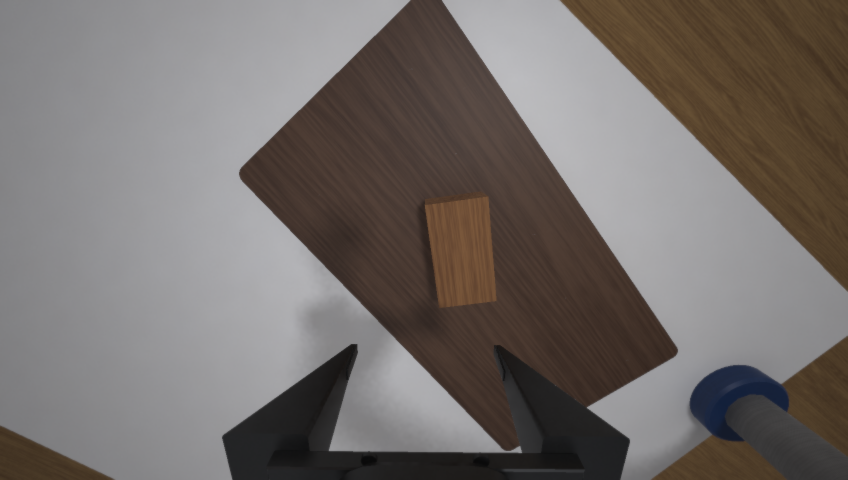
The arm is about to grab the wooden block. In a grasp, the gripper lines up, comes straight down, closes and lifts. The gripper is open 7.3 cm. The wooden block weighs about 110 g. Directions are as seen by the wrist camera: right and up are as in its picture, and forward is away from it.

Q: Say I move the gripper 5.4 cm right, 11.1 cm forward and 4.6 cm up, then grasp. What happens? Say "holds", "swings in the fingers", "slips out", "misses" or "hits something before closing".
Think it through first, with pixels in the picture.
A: Open fingertips: [444, 253] and [524, 254]
Their height above the table: 2.9 cm
Way in: a finger hits the wooden block at [443, 252].
Answer: hits something before closing

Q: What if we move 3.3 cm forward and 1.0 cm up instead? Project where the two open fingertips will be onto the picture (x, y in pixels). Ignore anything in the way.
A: [369, 314] and [481, 315]

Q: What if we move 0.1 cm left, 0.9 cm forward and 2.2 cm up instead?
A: [359, 304] and [488, 305]

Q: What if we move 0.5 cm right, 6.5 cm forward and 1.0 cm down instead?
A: [383, 330] and [479, 331]

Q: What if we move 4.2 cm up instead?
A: [357, 269] and [493, 270]
